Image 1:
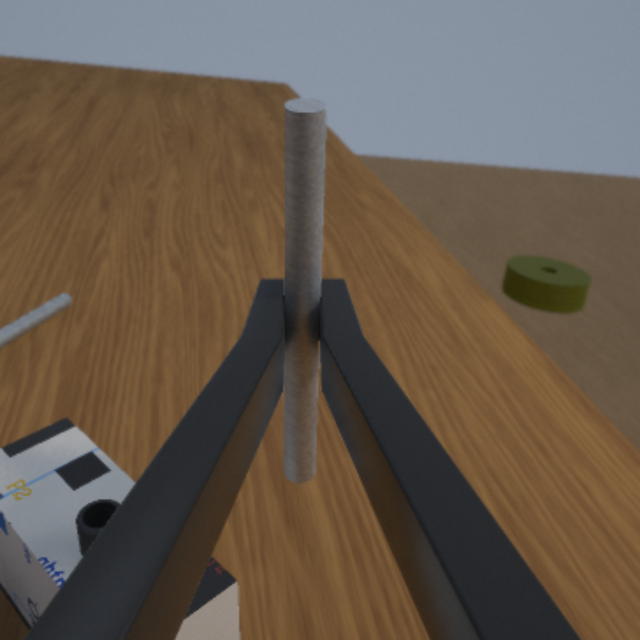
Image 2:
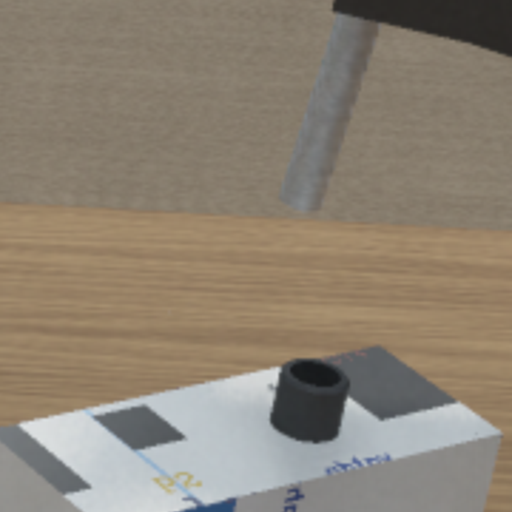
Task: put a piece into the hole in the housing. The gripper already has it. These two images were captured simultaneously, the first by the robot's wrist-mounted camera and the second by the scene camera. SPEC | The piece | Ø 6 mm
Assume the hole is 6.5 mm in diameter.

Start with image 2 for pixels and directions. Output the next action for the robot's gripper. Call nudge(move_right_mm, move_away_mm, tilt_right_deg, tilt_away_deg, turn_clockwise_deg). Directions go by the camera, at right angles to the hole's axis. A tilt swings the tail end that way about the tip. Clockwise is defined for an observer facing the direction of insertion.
nudge(6.6, -37.7, -6, 0, 0)
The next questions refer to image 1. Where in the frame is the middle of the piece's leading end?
[299, 471]
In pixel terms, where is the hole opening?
[100, 514]
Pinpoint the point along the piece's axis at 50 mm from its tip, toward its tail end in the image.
[303, 249]
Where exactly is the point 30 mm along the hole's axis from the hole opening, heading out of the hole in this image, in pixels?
[81, 383]
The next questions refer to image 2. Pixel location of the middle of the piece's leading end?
[300, 201]
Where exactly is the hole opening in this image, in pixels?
[315, 374]
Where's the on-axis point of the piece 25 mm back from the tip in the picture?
[353, 38]
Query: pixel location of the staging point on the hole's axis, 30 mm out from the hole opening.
[361, 162]
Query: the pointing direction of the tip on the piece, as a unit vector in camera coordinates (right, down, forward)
[-0.23, 0.88, 0.43]
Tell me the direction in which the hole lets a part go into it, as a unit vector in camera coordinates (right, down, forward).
[-0.13, 0.90, 0.42]
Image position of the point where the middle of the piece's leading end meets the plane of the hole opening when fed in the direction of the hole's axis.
[291, 240]
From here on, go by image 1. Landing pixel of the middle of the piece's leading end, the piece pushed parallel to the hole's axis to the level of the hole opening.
[299, 494]
